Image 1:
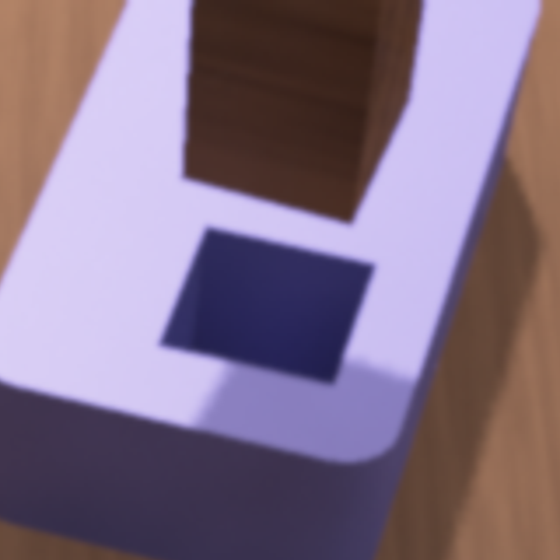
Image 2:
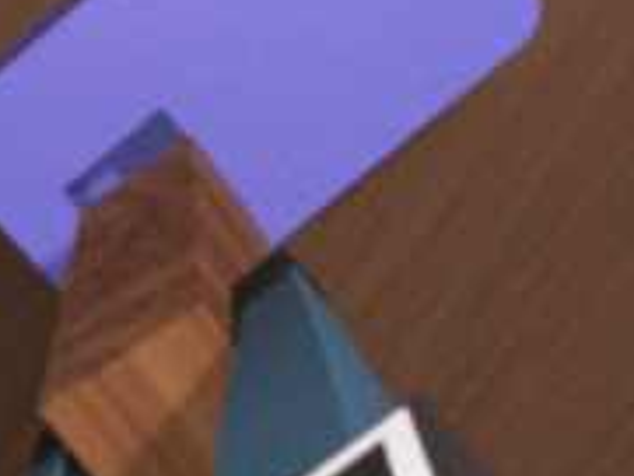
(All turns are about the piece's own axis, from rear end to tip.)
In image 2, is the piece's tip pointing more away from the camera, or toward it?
away
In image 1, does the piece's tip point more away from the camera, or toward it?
away
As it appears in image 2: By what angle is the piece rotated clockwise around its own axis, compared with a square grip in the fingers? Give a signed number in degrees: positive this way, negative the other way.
5
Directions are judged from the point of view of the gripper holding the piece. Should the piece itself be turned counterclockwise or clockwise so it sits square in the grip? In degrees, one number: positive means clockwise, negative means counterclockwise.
-5
